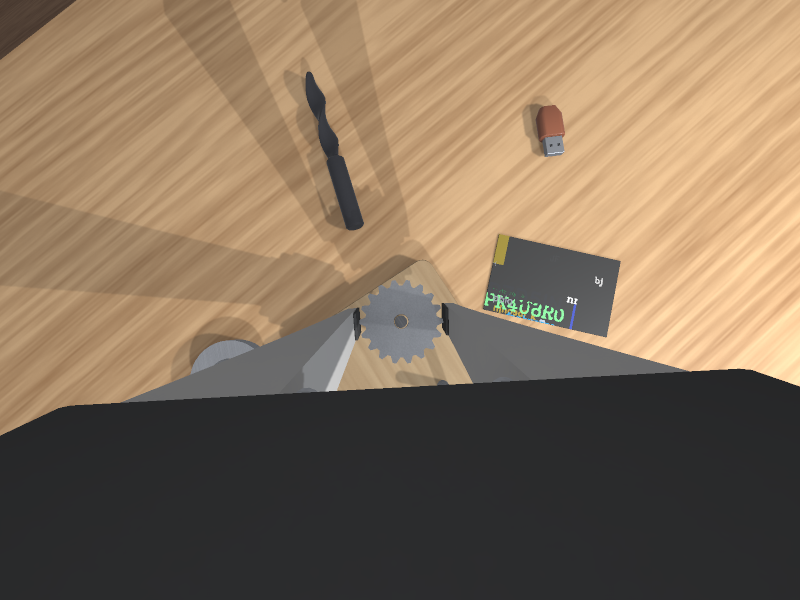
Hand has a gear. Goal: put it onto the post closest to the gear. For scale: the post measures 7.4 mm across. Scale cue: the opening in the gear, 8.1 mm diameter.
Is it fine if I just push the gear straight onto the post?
Yes. It's lined up and straight, so slide it straight on.
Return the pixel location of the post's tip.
(400, 321)
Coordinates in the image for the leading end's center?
(401, 321)
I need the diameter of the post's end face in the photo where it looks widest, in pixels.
12
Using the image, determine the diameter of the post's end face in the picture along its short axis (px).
12
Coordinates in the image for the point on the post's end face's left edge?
(394, 321)
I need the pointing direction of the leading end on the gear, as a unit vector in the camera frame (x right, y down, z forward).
[0.00, 0.06, 1.00]
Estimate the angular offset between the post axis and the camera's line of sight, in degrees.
0
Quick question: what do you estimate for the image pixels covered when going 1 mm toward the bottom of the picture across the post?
1.7
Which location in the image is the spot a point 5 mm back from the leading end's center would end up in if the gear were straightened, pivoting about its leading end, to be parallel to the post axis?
(401, 321)
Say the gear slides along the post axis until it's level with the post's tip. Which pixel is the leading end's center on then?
(401, 321)
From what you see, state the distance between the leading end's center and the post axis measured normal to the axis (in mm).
0
